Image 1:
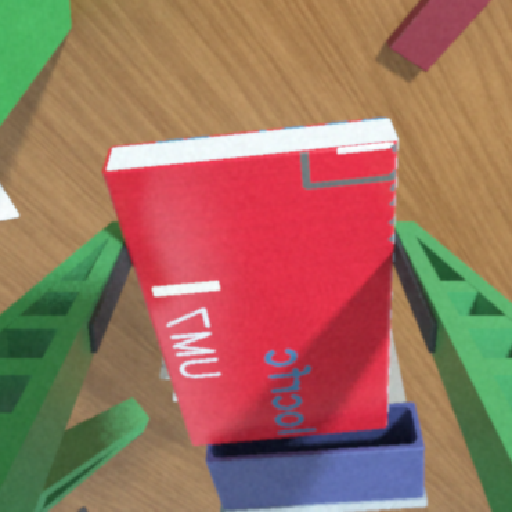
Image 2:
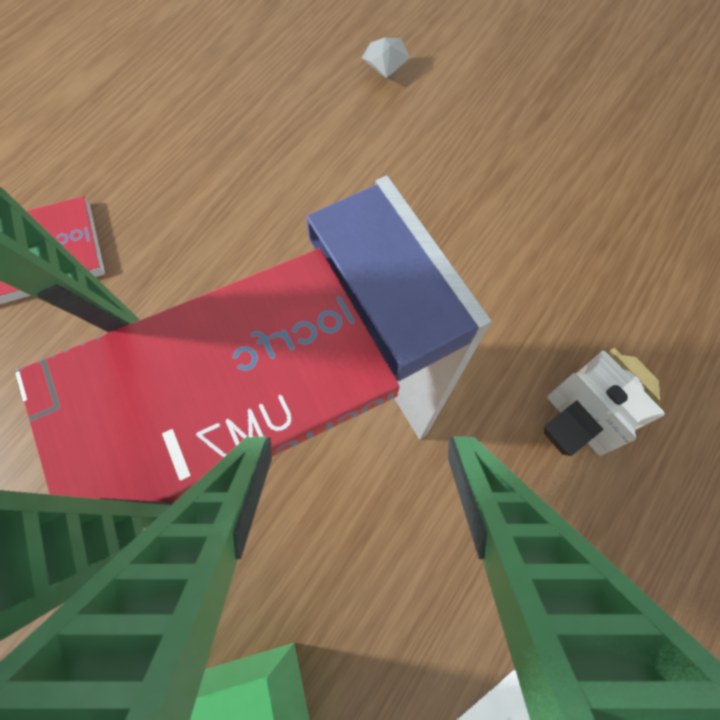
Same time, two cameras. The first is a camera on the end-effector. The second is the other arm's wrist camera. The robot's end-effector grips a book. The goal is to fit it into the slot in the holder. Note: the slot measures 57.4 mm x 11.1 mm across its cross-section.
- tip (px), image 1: [287, 421]
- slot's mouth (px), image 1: [311, 431]
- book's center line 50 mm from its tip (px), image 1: [271, 307]
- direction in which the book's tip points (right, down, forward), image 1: [0.10, 0.82, 0.57]
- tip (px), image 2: [357, 319]
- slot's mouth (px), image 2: [350, 297]
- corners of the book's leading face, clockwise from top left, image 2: [318, 246], [400, 386], [397, 397], [320, 262]
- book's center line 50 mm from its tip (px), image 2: [207, 385]
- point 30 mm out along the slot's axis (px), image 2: [265, 339]
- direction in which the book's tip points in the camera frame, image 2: [0.89, -0.41, 0.21]
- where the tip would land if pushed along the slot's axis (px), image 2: [360, 317]
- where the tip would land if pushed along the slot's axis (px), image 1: [288, 424]
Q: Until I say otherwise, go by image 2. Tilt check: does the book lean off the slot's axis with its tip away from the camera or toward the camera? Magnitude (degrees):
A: 0°
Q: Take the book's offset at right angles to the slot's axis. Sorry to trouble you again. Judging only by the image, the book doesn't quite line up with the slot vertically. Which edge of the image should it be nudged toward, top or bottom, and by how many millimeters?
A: Top, 7.1 mm
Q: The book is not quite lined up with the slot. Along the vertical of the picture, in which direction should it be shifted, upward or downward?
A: Upward
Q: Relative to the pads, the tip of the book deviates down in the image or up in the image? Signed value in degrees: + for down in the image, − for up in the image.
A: -6
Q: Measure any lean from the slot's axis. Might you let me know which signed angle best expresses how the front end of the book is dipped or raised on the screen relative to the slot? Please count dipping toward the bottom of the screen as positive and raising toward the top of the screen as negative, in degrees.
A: +3°
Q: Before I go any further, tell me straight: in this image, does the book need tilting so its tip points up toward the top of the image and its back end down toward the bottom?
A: Yes
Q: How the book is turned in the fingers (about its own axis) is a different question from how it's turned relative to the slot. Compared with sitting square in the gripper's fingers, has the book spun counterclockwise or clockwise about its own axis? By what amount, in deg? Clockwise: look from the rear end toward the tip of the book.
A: counterclockwise, 2°
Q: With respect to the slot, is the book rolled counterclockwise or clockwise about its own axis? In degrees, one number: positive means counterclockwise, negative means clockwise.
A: 3
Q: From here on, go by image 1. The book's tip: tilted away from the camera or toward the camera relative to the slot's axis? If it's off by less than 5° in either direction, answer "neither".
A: neither
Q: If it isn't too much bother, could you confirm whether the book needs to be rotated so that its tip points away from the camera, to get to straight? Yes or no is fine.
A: No
